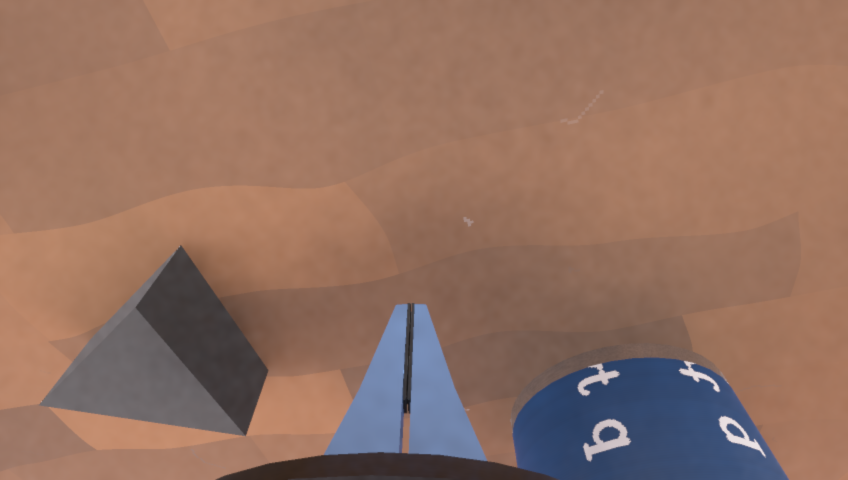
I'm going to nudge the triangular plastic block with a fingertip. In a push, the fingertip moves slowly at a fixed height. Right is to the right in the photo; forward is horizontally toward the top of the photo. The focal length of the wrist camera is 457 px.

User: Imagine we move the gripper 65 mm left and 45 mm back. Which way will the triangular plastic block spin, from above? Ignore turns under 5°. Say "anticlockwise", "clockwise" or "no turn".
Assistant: clockwise

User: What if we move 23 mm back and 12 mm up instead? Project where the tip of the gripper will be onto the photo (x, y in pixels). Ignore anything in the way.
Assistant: (411, 416)

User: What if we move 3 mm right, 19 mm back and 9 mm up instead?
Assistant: (425, 398)

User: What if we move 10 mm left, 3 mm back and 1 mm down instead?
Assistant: (366, 315)

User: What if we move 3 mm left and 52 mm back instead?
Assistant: (404, 437)
